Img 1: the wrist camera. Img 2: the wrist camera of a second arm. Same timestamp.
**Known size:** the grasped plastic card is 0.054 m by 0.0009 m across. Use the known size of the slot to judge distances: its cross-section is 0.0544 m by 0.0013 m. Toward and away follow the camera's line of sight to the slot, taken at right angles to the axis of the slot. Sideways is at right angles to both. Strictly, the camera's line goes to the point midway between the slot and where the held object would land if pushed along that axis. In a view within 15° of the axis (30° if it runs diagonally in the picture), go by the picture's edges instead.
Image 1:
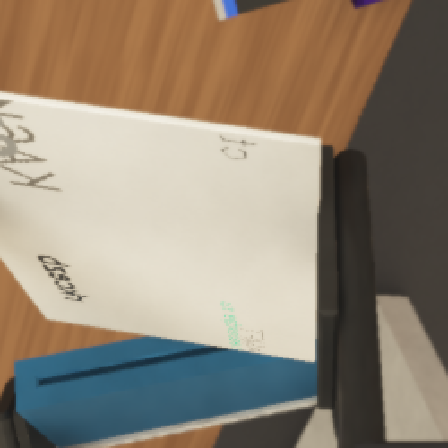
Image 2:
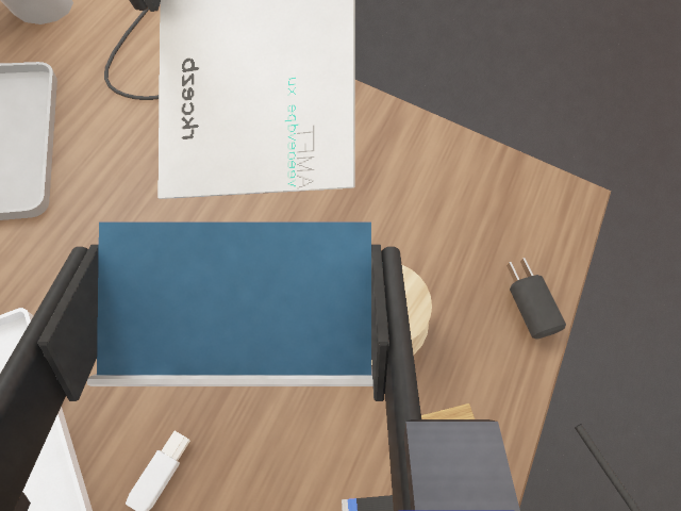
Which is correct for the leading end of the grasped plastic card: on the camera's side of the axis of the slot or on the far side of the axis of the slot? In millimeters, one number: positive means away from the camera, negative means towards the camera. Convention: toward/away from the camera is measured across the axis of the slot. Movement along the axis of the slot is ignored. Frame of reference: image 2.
0.3

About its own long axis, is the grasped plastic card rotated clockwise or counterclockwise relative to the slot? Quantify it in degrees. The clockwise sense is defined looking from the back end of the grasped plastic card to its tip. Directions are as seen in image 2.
Clockwise, 21 degrees

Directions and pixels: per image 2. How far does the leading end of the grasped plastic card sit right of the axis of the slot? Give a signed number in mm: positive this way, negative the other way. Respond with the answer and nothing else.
2.5

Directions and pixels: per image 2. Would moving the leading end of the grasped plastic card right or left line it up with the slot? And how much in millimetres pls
Left, 2.5 mm

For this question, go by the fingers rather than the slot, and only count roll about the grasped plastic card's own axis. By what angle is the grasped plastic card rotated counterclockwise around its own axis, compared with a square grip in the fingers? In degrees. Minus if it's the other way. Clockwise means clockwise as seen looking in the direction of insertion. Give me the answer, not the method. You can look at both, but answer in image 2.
-9

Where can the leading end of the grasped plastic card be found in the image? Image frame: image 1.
(180, 338)

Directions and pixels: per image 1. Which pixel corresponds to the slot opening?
(173, 355)

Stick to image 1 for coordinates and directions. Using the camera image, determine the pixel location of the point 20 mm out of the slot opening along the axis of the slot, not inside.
(159, 323)

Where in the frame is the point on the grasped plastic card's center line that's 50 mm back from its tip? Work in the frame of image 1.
(139, 234)

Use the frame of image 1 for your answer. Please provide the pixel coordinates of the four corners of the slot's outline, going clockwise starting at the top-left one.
(43, 377), (298, 328), (299, 334), (43, 383)

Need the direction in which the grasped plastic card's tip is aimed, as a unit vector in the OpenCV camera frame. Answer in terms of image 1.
[-0.01, 0.48, 0.88]

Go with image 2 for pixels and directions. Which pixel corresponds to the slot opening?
(239, 224)

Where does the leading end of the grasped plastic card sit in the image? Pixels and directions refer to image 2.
(249, 193)

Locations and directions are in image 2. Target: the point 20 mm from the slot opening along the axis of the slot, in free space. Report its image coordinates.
(239, 142)

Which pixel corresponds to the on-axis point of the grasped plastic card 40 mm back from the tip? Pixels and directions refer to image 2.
(250, 32)

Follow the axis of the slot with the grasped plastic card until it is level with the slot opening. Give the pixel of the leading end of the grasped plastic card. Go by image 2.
(249, 224)

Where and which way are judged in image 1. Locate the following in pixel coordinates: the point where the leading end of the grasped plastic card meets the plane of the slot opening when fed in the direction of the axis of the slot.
(184, 349)

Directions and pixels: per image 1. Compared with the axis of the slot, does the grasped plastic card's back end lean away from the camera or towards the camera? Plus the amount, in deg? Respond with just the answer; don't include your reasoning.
0 degrees
